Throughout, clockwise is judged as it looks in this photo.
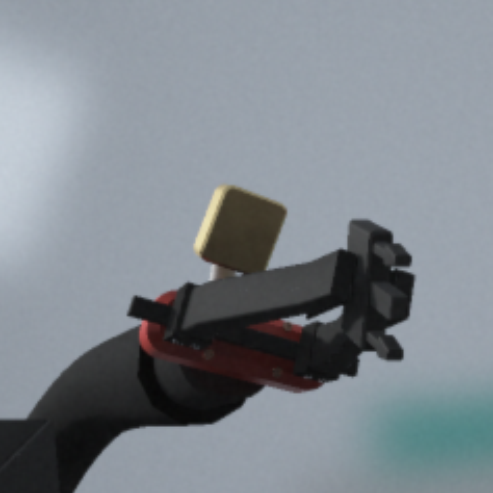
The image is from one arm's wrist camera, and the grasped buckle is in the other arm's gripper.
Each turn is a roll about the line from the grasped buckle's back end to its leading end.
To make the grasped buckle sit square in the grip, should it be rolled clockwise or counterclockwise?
Clockwise

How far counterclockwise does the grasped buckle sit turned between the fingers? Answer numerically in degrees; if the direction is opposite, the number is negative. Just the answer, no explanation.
19

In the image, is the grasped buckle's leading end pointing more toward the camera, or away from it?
Toward
